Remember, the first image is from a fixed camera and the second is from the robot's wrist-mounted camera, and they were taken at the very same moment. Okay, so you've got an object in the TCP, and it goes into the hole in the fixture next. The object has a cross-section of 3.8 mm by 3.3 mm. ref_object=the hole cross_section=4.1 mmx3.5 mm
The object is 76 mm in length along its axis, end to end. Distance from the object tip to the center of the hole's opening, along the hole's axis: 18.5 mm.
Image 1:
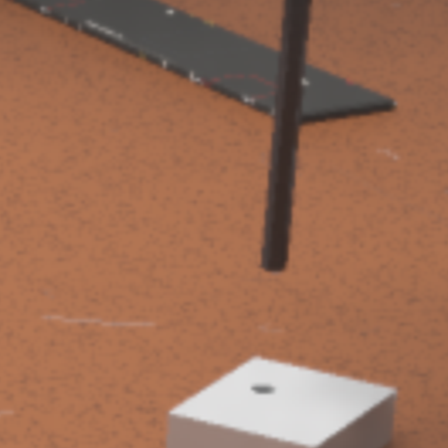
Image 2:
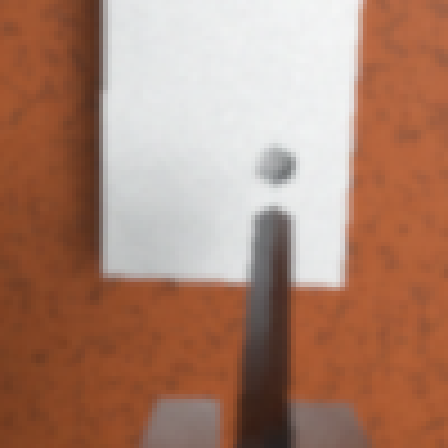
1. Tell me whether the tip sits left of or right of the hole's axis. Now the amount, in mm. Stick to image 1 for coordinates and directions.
left, 0.1 mm
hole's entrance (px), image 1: (263, 389)
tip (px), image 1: (273, 269)
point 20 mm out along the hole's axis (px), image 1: (275, 259)
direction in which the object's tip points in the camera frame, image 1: [0.00, 0.91, 0.41]
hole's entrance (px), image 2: (275, 165)
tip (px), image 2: (273, 225)
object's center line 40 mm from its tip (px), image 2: (263, 413)
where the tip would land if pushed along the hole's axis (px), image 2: (276, 165)
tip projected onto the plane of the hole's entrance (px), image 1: (262, 388)
